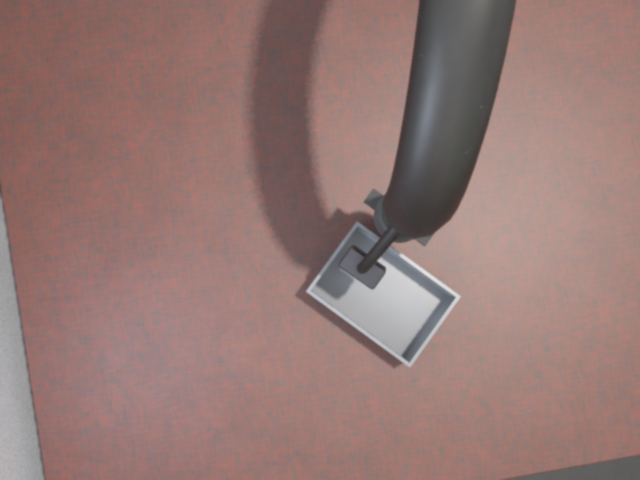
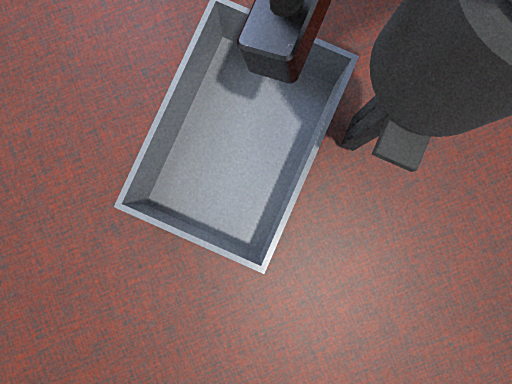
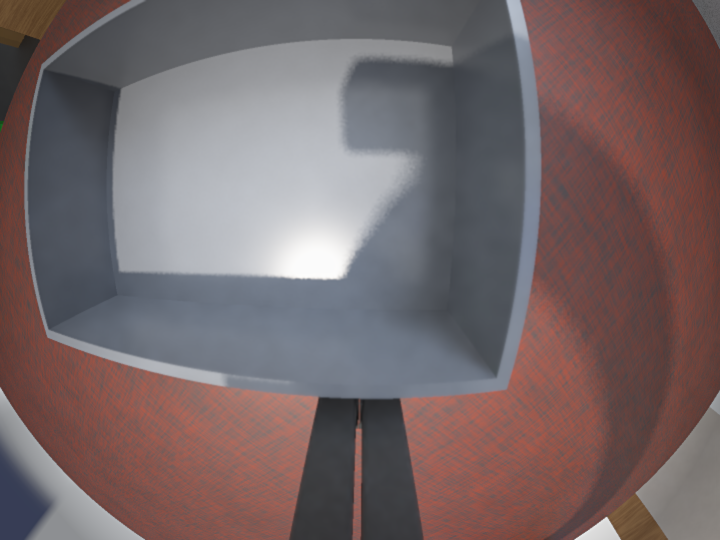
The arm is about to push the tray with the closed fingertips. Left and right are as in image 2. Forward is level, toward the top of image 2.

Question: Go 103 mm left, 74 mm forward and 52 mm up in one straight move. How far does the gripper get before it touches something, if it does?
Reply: About 22 mm
